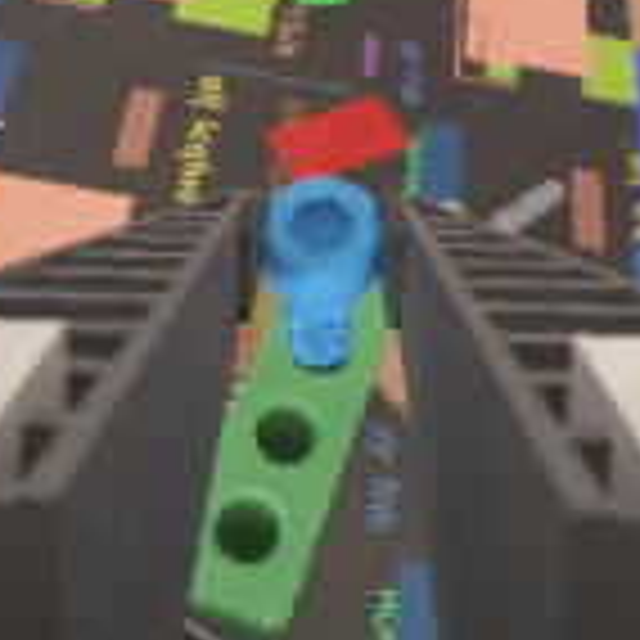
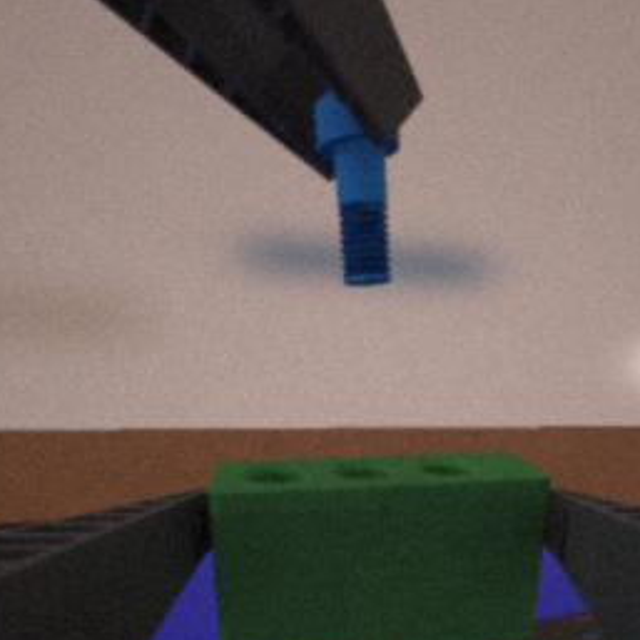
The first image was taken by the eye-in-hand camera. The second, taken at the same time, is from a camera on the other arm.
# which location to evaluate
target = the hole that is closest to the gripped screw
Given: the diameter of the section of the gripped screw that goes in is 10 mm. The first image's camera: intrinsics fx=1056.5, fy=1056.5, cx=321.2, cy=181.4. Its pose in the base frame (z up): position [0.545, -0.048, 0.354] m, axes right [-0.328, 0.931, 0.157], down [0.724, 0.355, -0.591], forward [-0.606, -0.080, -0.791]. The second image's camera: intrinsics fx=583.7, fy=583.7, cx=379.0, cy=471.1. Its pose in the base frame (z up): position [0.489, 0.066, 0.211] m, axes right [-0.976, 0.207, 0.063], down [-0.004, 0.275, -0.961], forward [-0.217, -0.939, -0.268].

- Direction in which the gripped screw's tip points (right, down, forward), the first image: [-0.01, 0.55, 0.84]
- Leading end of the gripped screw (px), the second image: (367, 283)
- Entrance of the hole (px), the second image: (364, 469)
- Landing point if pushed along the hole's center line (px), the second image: (365, 469)
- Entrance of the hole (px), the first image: (287, 431)
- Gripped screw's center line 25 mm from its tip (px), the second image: (358, 145)
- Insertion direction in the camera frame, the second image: [-0.02, 0.96, 0.29]
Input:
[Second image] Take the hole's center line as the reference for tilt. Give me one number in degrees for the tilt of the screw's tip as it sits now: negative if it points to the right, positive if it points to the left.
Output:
-5°
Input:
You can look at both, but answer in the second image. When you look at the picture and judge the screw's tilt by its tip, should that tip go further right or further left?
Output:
The tip should go further left.
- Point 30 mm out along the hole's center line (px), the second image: (366, 326)
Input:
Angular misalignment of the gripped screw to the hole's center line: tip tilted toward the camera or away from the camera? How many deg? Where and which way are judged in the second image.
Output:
Toward, 6°
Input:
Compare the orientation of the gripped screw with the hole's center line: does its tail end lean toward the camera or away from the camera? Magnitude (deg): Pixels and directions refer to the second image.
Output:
Away, 6°
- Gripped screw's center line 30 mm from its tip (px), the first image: (321, 235)
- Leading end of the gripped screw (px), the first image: (318, 337)
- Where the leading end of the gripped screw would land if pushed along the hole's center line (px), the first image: (287, 429)
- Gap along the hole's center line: 38.2 mm
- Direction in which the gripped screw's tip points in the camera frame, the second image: [0.06, 0.98, 0.18]
